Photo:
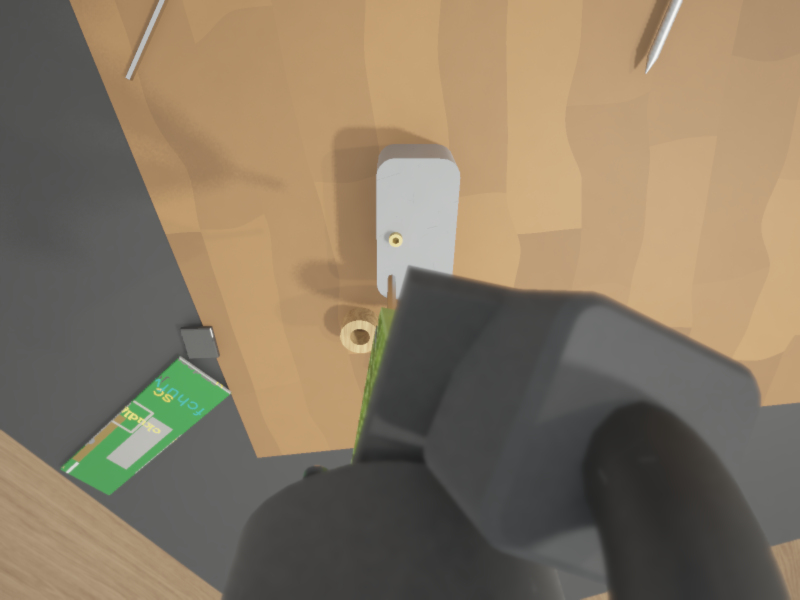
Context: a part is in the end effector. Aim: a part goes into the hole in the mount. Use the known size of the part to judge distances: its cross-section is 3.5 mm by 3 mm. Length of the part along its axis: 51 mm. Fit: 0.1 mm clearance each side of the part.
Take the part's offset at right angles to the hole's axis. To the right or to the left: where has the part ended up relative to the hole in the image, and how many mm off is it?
To the left, 2 mm
